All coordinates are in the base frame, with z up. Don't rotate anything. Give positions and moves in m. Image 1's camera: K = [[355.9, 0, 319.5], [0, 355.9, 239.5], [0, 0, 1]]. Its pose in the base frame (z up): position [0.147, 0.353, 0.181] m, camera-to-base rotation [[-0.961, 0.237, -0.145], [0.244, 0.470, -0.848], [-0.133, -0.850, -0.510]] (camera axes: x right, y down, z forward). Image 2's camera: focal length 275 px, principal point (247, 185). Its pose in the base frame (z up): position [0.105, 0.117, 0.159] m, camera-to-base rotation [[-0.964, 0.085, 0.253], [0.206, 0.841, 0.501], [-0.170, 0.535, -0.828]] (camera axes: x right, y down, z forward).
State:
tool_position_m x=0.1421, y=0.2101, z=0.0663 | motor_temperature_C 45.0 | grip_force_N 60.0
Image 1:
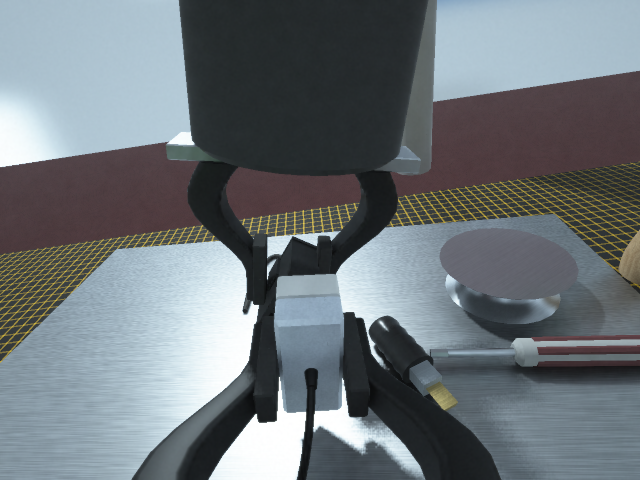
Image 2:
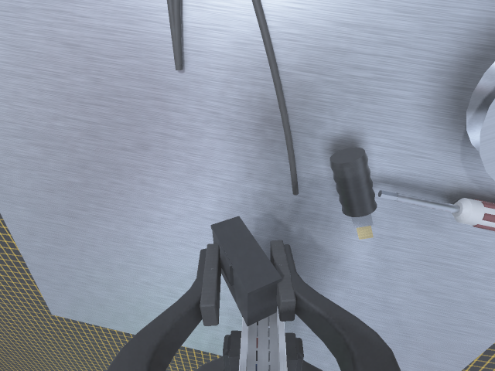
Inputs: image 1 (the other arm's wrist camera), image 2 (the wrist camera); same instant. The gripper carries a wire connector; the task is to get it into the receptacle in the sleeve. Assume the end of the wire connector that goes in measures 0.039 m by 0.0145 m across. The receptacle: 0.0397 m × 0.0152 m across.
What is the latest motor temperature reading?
45.0 C
